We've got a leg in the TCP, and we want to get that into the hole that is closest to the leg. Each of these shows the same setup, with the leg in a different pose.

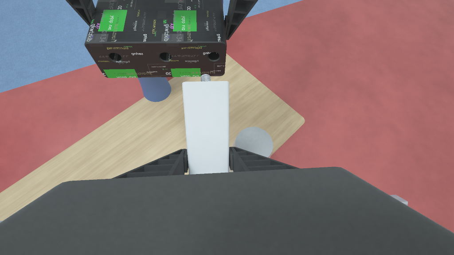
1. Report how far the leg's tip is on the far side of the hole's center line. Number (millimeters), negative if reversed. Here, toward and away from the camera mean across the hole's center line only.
6.6

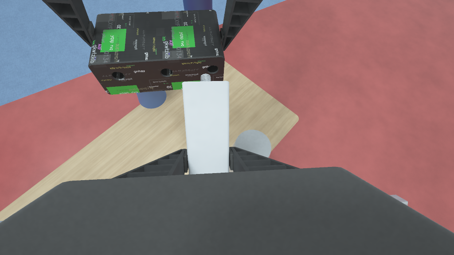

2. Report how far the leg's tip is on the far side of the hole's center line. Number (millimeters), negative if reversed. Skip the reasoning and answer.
-5.6

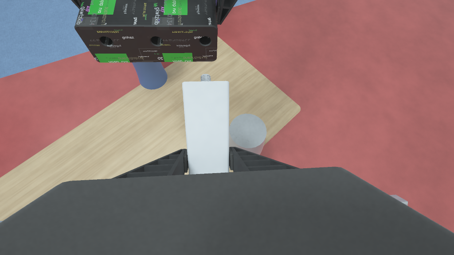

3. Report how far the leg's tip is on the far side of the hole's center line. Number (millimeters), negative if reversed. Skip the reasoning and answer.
10.6

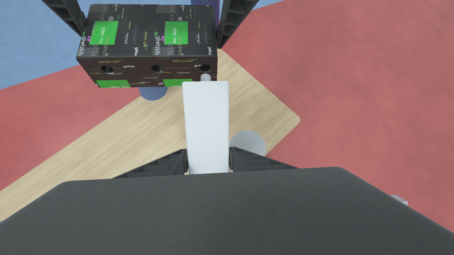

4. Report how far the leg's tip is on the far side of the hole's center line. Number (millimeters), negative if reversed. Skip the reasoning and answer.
0.0

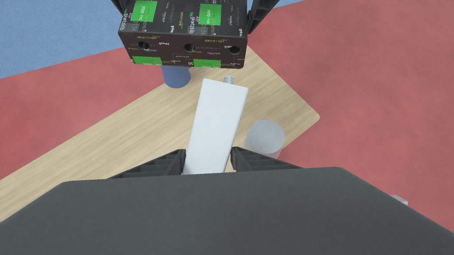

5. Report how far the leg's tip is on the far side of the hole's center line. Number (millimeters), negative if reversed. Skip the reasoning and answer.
0.3
